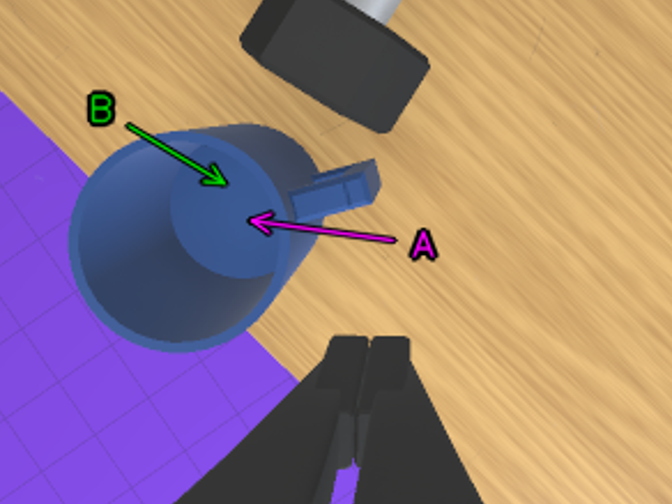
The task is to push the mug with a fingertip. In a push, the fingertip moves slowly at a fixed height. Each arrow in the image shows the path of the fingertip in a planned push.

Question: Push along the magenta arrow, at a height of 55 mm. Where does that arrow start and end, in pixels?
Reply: From [393, 240] to [251, 220]

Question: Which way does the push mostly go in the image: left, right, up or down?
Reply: left

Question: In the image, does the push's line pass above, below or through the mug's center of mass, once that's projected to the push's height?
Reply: Through it

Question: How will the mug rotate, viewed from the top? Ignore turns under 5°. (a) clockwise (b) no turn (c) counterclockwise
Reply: b
